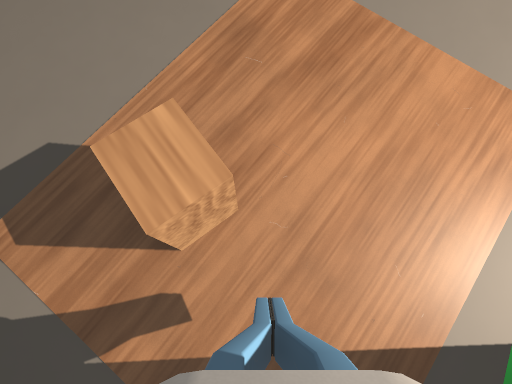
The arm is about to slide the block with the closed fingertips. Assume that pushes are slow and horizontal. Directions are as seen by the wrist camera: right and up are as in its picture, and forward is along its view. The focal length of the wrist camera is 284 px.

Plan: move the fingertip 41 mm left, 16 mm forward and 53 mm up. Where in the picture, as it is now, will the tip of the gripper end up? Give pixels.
[193, 205]

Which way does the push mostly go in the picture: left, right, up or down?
up

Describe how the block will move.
It slides along with almost no turn.

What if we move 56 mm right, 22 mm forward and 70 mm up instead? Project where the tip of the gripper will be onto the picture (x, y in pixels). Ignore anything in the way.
[366, 174]

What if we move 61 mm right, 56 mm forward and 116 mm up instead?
[354, 110]

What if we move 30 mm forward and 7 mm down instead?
[266, 303]

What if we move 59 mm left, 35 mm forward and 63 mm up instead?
[171, 186]
